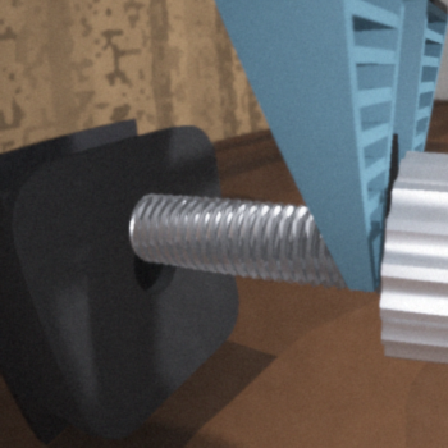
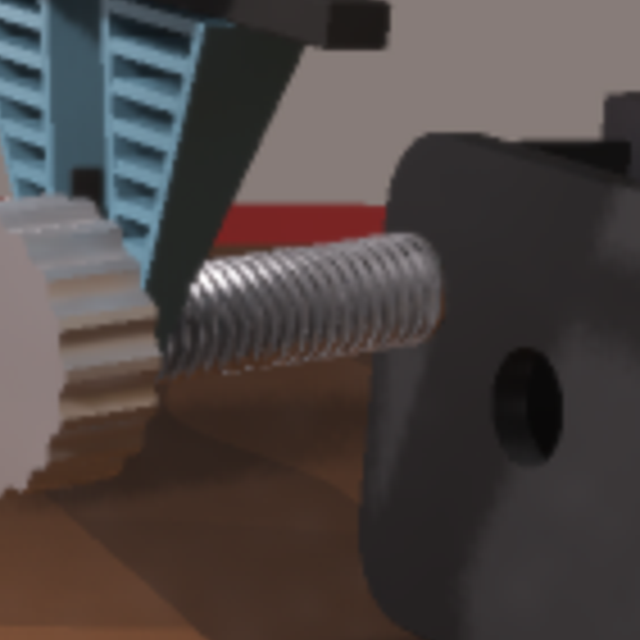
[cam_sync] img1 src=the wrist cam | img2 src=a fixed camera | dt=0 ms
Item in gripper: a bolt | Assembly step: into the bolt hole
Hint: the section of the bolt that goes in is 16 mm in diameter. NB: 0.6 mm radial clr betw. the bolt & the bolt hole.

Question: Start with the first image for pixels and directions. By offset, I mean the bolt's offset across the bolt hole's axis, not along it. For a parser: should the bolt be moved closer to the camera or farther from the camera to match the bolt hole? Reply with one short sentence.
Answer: It should be moved farther from the camera.
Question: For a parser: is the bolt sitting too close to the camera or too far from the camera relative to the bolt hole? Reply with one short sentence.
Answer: It is too close to the camera.
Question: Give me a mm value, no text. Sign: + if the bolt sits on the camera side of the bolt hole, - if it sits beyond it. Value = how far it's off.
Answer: 16.7
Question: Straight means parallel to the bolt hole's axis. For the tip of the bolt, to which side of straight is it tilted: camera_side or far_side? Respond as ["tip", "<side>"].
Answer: ["tip", "camera_side"]
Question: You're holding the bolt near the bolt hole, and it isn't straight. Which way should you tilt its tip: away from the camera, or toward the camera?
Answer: away
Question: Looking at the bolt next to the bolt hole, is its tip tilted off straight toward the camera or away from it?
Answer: Its tip is tilted off toward the camera.
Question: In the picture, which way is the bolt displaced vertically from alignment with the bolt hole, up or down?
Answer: Up
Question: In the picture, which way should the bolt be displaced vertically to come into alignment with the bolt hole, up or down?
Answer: Down
